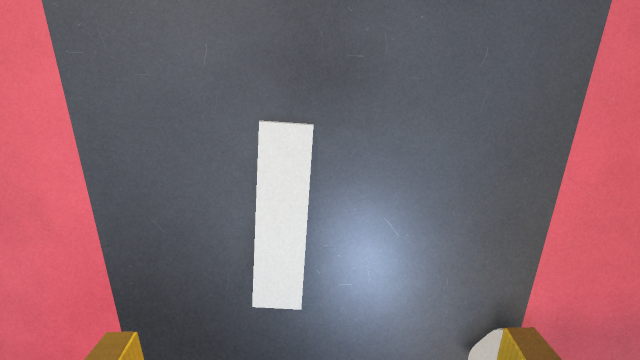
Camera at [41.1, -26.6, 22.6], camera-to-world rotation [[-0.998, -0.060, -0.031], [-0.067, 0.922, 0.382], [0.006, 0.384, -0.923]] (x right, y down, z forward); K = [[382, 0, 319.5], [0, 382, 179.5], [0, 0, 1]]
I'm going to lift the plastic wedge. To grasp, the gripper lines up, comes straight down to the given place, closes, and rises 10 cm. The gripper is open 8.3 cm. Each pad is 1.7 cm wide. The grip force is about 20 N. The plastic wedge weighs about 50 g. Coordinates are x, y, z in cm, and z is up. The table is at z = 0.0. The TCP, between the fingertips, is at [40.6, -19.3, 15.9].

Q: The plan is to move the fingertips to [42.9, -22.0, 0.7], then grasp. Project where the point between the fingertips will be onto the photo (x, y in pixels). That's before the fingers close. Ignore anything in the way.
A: [282, 105]

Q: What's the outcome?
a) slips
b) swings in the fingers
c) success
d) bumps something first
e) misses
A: e

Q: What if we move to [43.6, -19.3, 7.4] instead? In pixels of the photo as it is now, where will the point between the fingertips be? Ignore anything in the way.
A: [251, 197]

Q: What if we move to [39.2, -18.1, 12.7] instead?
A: [358, 309]

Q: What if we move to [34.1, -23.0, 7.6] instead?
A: [485, 131]
